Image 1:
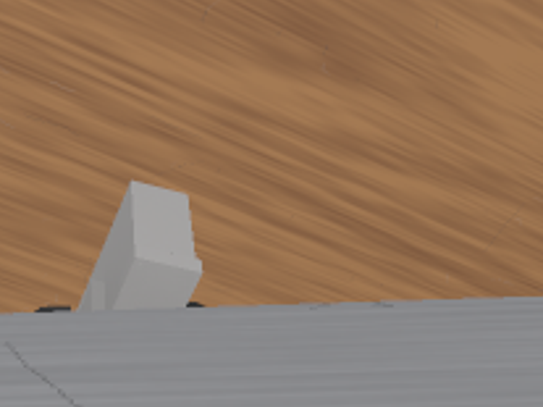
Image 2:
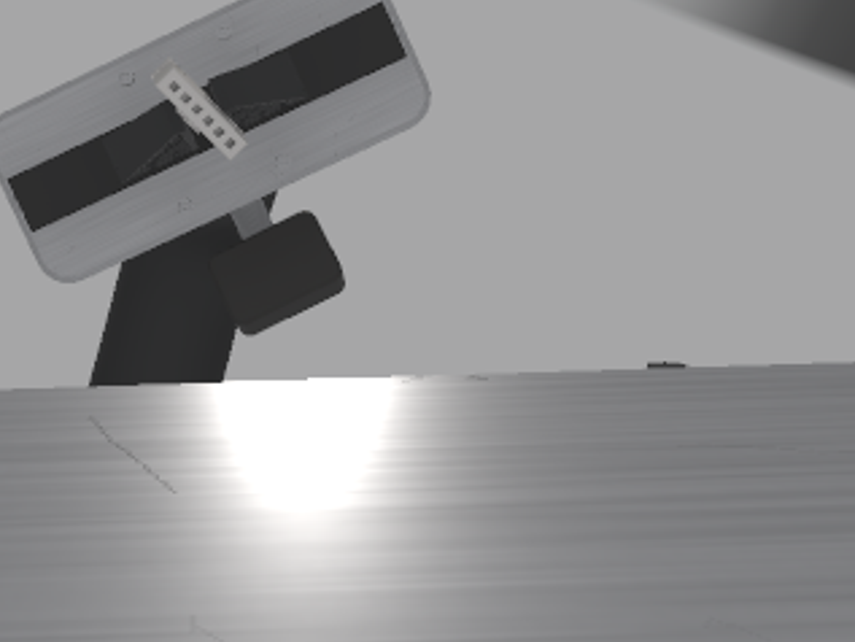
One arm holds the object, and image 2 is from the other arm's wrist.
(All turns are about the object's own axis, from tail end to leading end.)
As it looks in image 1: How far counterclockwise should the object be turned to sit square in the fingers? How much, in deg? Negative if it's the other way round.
19

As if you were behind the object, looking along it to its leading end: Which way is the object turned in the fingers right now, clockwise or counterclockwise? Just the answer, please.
Clockwise

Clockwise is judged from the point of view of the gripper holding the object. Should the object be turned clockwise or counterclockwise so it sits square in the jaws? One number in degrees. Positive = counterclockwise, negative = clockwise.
19

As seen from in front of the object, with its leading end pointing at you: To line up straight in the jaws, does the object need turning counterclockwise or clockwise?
Clockwise
